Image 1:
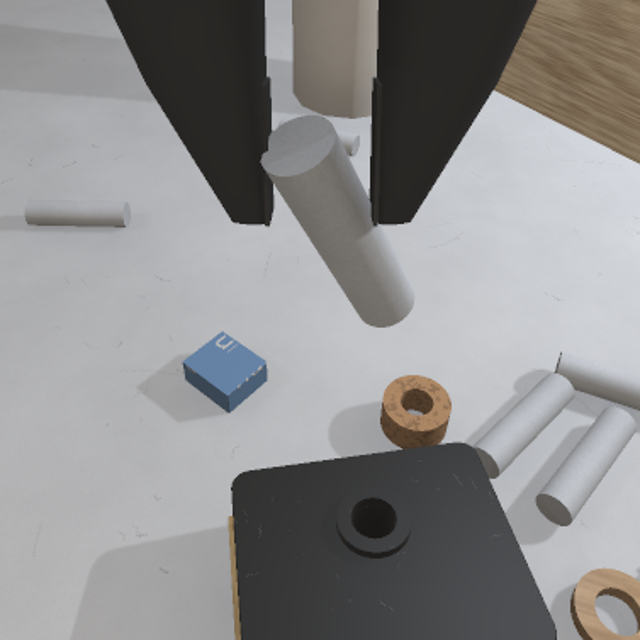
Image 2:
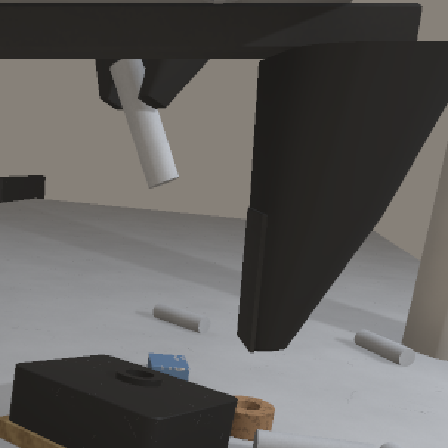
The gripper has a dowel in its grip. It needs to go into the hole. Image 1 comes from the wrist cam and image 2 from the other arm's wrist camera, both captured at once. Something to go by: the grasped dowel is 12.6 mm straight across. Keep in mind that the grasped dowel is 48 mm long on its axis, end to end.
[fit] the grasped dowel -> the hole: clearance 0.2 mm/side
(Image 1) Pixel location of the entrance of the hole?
[373, 517]
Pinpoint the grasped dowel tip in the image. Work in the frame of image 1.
[385, 300]
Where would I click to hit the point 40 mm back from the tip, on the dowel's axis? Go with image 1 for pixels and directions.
[315, 178]
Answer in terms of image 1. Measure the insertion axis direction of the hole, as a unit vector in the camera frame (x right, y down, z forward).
[0.00, 0.83, 0.55]
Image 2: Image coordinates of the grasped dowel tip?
[163, 182]
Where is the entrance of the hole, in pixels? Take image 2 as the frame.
[139, 373]
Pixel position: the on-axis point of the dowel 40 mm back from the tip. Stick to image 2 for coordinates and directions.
[131, 83]
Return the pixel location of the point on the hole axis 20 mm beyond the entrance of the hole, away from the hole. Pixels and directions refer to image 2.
[147, 328]
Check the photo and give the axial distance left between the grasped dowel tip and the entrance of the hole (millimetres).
79.6 mm
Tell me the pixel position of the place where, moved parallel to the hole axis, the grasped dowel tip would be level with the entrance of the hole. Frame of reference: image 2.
[130, 373]
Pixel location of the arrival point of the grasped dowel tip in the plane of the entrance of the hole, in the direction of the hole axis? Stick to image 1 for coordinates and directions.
[370, 530]
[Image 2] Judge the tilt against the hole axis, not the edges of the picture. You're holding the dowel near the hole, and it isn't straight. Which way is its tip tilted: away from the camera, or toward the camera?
toward
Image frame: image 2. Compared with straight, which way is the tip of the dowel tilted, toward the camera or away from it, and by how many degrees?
Toward the camera, 2°
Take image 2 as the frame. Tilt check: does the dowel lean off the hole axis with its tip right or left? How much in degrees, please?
Right, 28°
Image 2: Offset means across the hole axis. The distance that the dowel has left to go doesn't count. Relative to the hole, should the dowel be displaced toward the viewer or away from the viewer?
Away from the viewer
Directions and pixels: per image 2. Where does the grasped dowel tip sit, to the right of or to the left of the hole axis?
Left
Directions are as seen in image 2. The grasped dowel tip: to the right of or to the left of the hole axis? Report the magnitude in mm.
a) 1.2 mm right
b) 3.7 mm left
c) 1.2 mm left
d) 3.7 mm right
b
